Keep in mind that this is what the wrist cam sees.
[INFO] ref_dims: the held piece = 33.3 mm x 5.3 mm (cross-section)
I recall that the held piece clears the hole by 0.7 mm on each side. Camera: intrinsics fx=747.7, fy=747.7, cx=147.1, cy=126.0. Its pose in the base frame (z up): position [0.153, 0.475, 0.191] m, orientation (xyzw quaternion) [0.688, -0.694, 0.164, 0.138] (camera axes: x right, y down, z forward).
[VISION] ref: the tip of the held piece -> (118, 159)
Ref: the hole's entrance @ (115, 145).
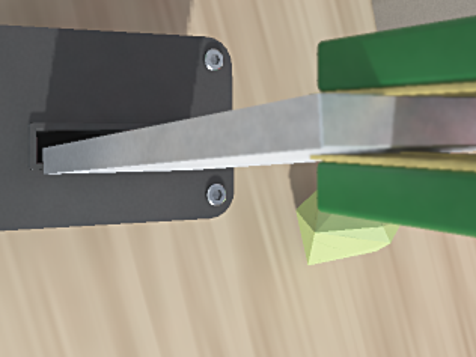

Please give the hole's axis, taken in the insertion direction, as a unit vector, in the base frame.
[0.00, 0.00, -1.00]

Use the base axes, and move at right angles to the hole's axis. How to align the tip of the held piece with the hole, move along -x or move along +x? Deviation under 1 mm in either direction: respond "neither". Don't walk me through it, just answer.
+x

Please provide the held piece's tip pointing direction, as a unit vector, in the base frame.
[-0.05, 0.00, -1.00]

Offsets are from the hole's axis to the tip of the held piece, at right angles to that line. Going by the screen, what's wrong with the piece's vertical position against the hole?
It's low

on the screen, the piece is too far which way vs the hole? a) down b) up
a

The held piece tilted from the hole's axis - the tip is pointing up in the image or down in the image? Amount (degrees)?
3° down

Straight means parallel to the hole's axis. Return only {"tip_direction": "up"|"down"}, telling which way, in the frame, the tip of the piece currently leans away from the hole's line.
{"tip_direction": "down"}

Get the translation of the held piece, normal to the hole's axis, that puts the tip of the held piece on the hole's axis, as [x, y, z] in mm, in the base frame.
[3.0, 0.1, 0.0]
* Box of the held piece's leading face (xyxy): [42, 146, 188, 174]
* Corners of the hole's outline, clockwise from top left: (36, 130), (186, 129), (187, 159), (37, 162)
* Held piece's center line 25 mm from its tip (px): (169, 153)
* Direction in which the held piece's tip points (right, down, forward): [-0.41, 0.08, 0.91]
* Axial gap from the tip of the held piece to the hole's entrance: 1.4 mm
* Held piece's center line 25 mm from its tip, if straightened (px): (170, 160)
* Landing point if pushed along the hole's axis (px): (116, 159)
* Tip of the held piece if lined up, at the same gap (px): (117, 145)
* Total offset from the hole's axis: 3.0 mm
